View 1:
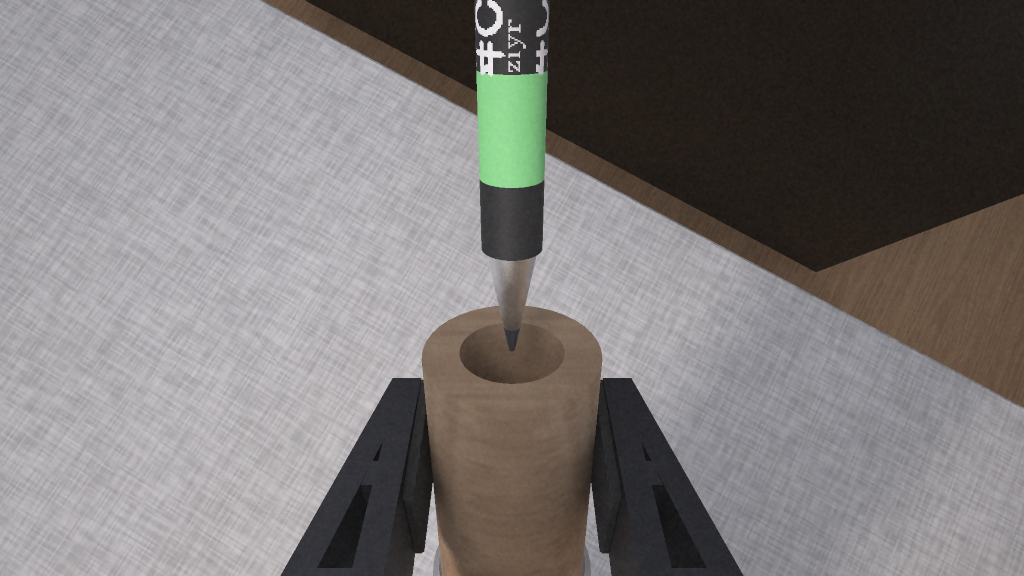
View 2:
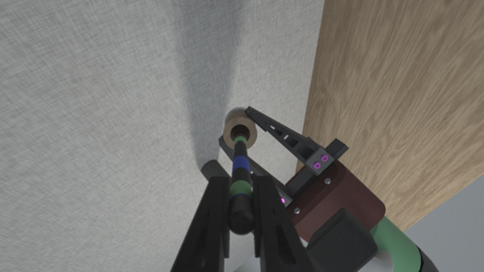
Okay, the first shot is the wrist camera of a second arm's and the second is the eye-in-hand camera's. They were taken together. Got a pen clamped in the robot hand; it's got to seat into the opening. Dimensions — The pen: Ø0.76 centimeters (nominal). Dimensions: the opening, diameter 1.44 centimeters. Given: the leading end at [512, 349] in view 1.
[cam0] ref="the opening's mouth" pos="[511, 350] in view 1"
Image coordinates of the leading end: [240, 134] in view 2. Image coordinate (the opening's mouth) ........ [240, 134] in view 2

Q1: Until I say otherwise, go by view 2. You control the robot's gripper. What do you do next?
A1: It's lined up and straight, so guide it straight in.

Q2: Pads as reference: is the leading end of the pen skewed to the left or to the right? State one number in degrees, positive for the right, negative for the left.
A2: 0.0
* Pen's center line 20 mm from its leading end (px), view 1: [512, 212]
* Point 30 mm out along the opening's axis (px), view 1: [511, 129]
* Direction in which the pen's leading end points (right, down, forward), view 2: [-0.01, -0.21, 0.98]
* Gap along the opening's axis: 0.1 mm
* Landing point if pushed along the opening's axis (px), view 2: [240, 134]
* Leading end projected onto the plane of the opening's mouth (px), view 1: [512, 350]
